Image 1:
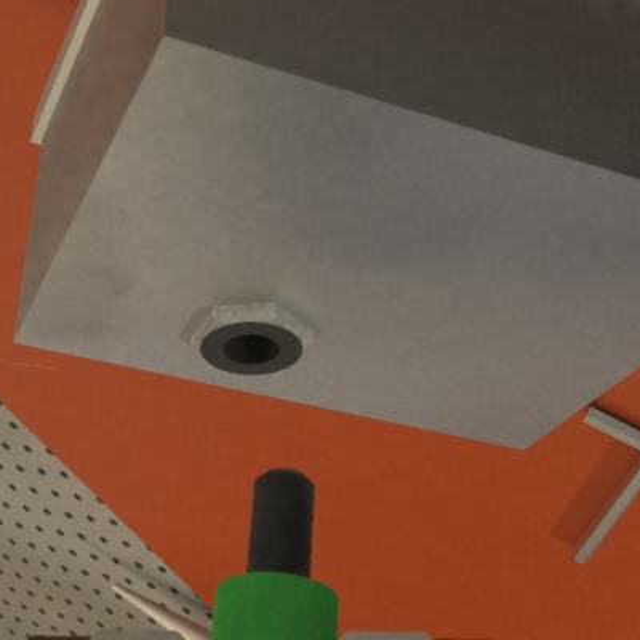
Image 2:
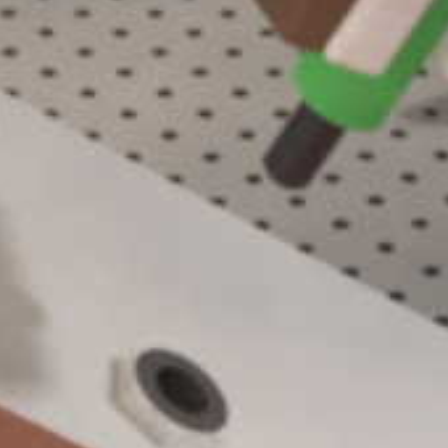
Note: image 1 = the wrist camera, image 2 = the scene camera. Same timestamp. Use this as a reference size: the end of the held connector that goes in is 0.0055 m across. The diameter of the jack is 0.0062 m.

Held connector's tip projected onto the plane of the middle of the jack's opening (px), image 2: (171, 313)
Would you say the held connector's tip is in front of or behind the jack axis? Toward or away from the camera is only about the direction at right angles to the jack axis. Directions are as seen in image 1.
In front
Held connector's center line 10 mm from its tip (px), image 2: (332, 103)
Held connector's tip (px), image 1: (284, 477)
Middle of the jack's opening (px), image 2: (181, 390)
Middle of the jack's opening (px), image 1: (251, 349)
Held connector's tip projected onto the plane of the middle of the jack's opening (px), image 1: (282, 292)
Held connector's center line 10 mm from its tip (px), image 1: (277, 584)
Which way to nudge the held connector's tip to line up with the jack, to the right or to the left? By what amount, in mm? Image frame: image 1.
Left, 3.3 mm
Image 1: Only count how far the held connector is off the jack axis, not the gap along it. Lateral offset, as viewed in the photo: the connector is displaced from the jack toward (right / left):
Right
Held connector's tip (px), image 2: (282, 176)
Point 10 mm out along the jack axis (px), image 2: (238, 321)
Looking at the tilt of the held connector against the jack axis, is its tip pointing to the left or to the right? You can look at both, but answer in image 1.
Right
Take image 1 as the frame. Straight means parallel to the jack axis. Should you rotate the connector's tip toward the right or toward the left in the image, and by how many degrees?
Toward the left, 4°
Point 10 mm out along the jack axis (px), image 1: (250, 432)
